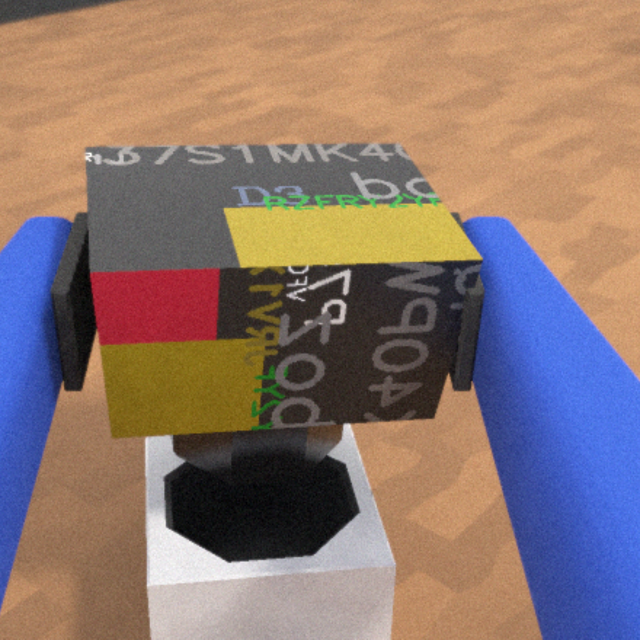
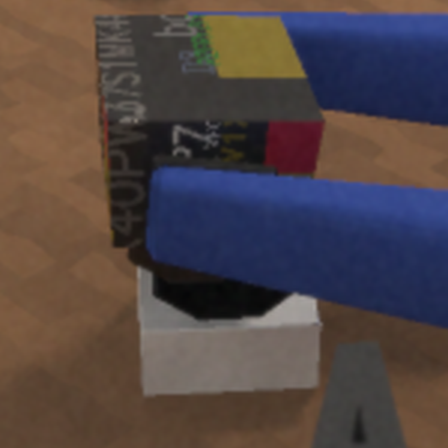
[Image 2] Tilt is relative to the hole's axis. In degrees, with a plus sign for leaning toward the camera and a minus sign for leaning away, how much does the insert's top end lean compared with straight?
-3°
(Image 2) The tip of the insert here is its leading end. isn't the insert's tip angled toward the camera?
yes
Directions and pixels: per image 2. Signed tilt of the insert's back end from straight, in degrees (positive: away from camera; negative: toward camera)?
+3°
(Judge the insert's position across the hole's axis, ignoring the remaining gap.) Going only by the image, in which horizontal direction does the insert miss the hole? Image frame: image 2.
Leftward
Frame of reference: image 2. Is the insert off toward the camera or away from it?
toward
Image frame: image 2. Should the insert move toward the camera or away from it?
away
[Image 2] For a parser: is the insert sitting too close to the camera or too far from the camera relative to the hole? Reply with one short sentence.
It is too close to the camera.
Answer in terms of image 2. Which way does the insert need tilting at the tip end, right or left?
Right
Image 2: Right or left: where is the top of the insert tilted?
right
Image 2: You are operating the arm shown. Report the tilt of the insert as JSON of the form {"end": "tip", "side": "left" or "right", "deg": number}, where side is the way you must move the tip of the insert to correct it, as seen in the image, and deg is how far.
{"end": "tip", "side": "right", "deg": 4}
